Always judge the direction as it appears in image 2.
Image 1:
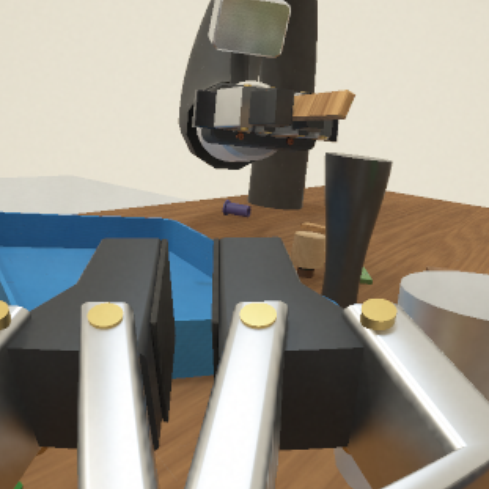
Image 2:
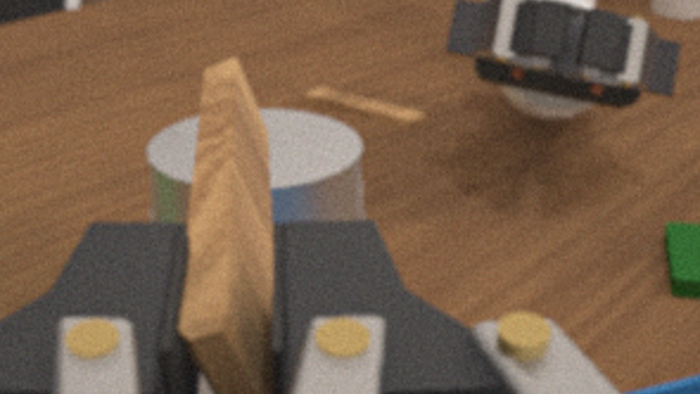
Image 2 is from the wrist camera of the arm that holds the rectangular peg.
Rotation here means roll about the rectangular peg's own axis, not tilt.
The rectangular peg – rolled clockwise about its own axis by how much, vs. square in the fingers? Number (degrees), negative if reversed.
-20
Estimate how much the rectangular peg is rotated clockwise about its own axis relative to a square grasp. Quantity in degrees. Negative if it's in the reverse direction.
-20
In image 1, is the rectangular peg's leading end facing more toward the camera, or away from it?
toward
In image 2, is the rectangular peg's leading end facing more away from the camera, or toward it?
away
